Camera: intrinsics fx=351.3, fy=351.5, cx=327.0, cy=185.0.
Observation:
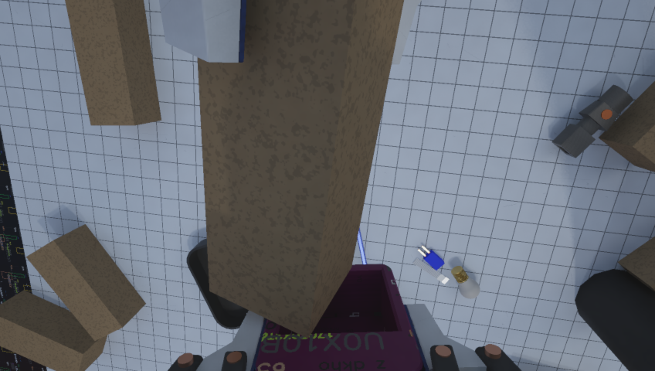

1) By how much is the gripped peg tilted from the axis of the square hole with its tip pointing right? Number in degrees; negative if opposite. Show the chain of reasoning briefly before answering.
Tip at (285, 278)
50 mm back along its center line: (295, 165)
If it were straight, that would be at (276, 155)
The difference has a component of 20.2 px right
At about 2.9 px/mm, that's 20.2 / 2.9 = 7.0 mm
Its back end leans asin(7.0 / 50) = 8° that way, so its tip points left
Answer: -8
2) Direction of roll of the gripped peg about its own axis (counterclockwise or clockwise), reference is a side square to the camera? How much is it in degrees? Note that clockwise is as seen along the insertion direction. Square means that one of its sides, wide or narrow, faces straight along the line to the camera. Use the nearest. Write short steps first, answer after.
Across its tip, its midline runs from (243, 260) to (332, 298)
Square to the camera, that would run from (233, 275) to (336, 281)
So it's rolled about 27° clockwise
Answer: Clockwise, 27 degrees
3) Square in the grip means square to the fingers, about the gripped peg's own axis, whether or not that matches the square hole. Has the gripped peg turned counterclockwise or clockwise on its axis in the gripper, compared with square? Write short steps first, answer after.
Across its tip, its midline runs from (243, 260) to (332, 298)
Square in the fingers, that would run from (256, 251) to (320, 310)
So it's rolled about 22° counterclockwise
Answer: Counterclockwise
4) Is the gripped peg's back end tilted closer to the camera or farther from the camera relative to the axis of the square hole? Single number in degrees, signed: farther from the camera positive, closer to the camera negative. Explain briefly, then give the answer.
If it were straight, the gripped peg would be seen about 59° from end-on
It's seen about 47° from end-on
Its back end leans 59 - 47 = 12° closer to the camera, so its tip points farther from the camera
Answer: -12
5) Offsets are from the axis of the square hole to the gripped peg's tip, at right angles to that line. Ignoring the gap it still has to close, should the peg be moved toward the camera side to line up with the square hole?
Yes
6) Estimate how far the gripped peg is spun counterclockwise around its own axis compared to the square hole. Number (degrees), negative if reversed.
-24
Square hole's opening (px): (336, 295)
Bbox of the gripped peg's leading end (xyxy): [209, 235, 351, 338]
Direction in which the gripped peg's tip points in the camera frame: [-0.12, 0.88, 0.47]
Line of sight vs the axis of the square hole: 56 degrees
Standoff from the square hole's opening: 7.3 mm
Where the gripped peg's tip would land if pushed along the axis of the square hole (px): (287, 294)
